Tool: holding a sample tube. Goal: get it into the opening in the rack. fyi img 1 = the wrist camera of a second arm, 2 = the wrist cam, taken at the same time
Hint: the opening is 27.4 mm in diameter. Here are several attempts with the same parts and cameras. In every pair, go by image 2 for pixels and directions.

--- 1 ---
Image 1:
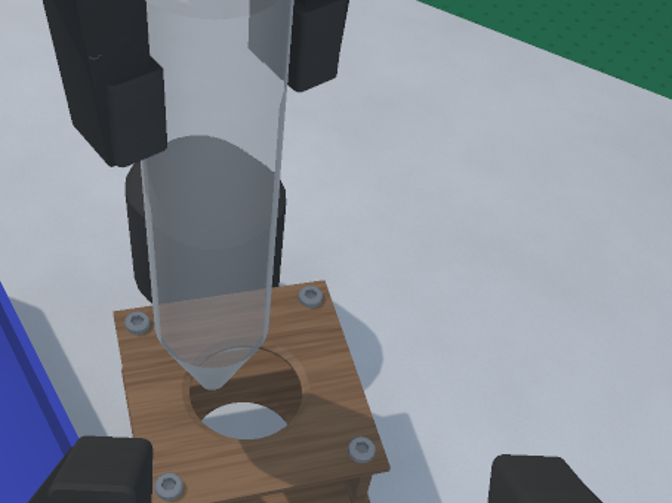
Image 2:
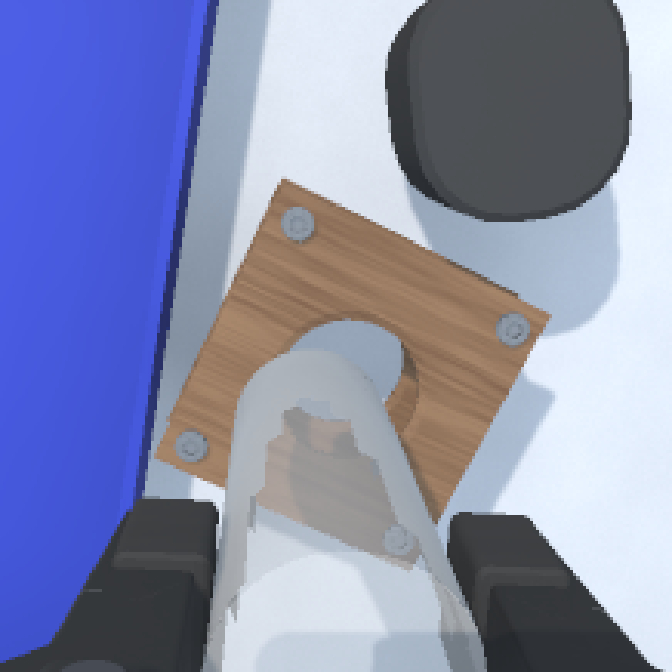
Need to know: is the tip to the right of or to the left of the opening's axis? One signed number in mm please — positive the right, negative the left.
-8
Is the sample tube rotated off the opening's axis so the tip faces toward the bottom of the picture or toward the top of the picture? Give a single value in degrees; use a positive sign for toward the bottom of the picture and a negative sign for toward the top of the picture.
0
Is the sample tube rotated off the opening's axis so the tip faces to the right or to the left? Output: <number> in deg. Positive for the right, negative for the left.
0
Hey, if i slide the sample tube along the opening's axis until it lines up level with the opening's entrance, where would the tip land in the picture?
[304, 379]
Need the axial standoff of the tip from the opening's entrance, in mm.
9

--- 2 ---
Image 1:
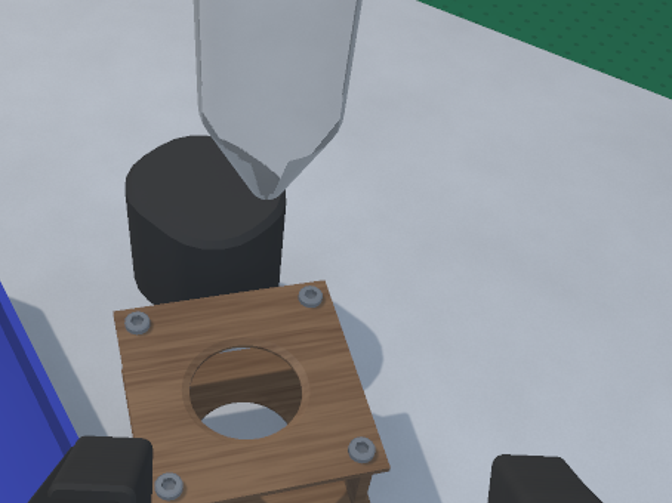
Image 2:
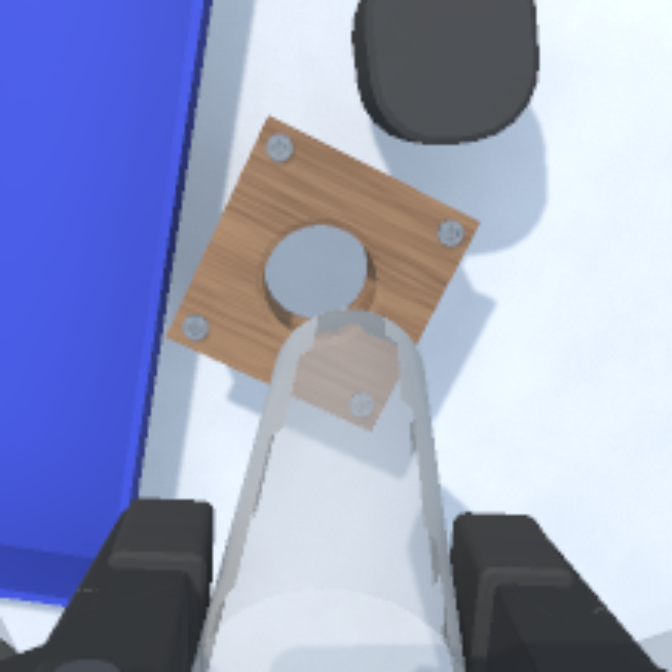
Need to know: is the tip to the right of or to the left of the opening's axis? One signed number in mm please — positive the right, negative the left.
3
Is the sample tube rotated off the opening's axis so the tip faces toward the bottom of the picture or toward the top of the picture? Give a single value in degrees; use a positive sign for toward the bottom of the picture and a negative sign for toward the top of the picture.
-6
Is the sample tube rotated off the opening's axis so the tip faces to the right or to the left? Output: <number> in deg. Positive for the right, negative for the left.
5
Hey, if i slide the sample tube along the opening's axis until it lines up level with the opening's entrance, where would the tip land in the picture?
[331, 283]
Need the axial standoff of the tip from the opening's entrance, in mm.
65

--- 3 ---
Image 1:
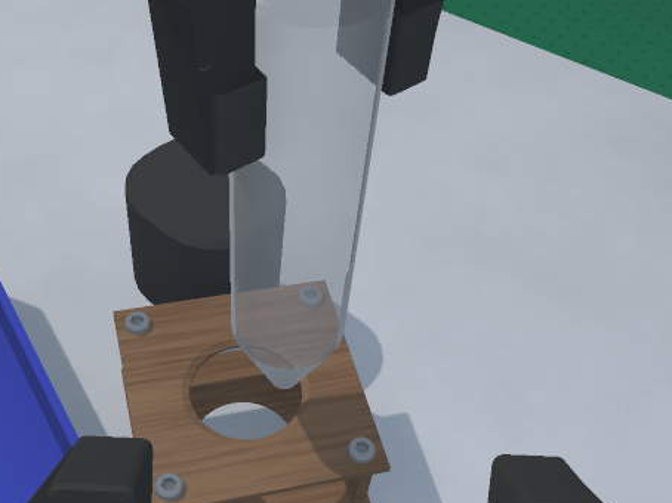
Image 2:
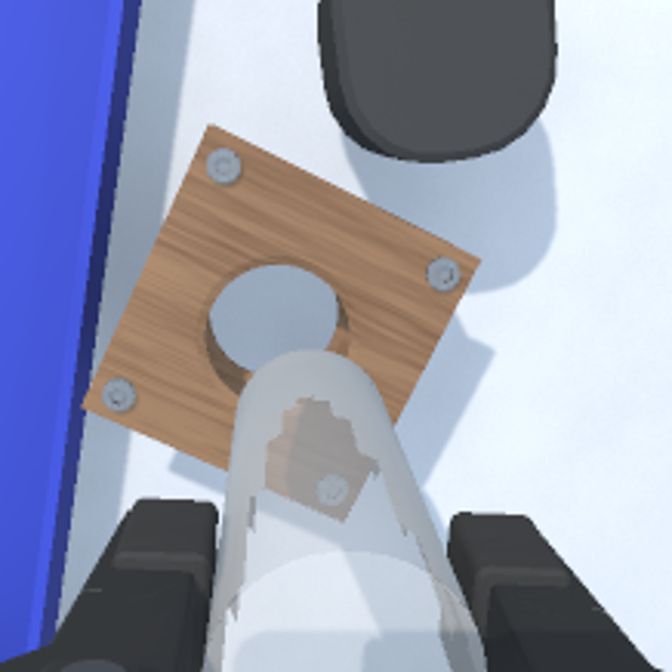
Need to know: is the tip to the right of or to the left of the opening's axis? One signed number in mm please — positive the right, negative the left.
5
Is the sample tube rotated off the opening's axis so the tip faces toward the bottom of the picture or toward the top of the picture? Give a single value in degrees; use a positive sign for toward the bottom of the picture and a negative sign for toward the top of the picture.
0
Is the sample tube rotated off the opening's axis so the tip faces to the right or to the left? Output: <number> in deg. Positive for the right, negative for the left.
2
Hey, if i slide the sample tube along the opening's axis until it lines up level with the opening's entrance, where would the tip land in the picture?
[303, 378]
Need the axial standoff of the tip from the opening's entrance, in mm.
9

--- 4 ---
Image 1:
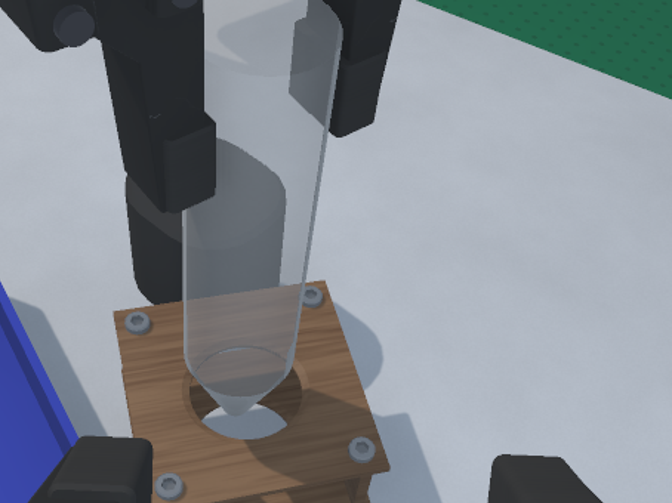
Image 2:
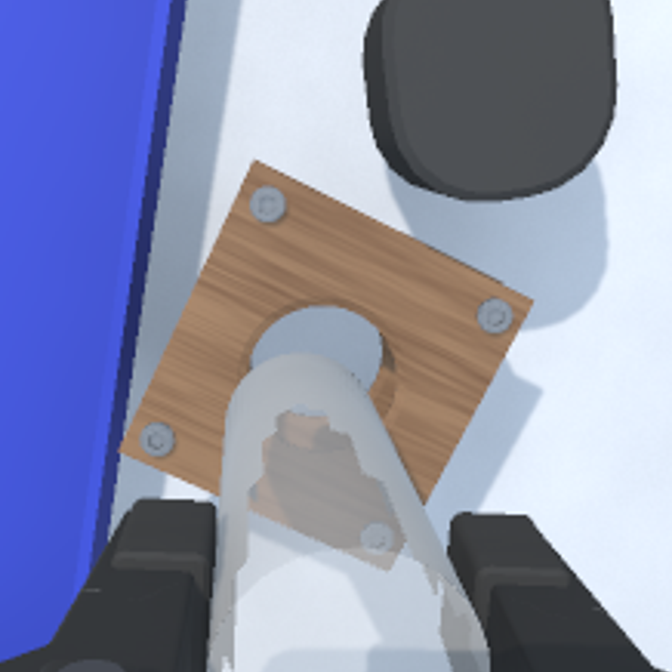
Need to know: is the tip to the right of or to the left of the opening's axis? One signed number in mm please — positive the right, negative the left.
-5
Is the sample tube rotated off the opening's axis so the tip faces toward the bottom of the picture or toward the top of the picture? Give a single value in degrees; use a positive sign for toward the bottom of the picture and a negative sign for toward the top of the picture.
0
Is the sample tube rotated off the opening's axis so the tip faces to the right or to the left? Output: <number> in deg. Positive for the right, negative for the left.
-1
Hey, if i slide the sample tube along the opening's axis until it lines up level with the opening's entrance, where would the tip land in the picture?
[294, 394]
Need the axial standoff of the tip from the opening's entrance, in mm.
0
